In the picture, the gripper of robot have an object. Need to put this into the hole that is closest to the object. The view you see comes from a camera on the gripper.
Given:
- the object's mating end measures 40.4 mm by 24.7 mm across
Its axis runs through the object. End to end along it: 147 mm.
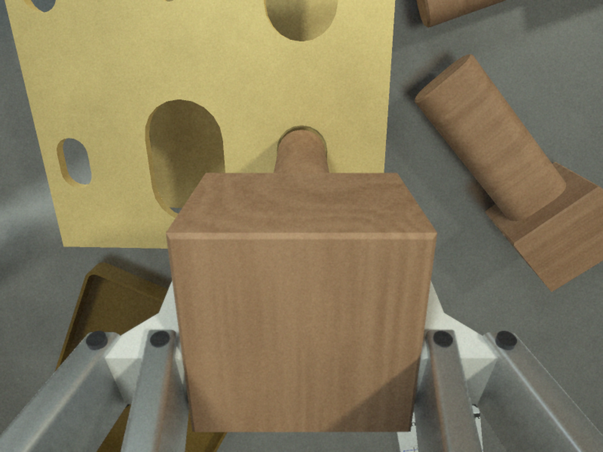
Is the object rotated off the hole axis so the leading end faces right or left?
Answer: left
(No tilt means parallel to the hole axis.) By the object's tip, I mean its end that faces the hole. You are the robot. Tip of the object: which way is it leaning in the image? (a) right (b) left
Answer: b
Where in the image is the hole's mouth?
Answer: [302, 165]
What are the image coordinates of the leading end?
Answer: [301, 167]
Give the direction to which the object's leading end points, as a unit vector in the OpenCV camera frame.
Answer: [0.00, -0.40, 0.92]
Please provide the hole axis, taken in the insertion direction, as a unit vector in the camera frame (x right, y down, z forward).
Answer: [0.06, -0.39, 0.92]
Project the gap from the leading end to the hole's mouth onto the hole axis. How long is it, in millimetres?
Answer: 4.8 mm
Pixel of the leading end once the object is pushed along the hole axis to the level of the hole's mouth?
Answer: [302, 165]
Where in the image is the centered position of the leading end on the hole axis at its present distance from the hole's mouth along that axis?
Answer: [301, 167]
